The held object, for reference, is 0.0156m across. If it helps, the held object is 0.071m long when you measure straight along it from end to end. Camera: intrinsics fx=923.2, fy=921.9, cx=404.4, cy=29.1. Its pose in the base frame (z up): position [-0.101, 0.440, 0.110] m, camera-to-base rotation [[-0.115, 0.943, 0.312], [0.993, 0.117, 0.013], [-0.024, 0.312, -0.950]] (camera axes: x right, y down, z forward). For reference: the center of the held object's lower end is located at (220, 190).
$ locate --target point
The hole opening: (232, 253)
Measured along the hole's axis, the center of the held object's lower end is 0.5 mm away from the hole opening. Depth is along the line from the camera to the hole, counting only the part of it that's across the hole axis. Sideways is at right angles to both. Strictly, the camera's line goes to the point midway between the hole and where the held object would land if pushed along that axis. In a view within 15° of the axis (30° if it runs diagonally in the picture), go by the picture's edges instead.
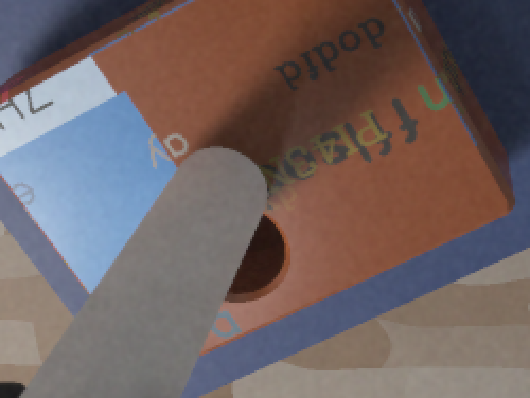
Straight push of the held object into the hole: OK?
Not yet. Tilt the held object's back end 2.8° to the right, pivoting on its tip. Move the held object 5.8 mm to the right and 10.6 mm away from the viewer. Then slide it straight in.
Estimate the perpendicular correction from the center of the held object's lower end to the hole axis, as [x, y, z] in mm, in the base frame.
[11.8, 2.6, 0.0]
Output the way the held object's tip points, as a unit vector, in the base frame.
[0.00, 0.05, -1.00]
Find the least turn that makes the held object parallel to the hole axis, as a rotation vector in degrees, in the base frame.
[-3, 0, 0]
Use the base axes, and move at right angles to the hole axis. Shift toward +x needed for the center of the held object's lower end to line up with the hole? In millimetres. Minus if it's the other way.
+11.8
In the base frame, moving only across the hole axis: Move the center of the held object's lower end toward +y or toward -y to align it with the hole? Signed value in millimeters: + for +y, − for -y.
+2.6
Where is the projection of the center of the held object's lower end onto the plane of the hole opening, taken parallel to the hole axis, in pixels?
(221, 189)
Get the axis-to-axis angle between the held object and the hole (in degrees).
2.9°
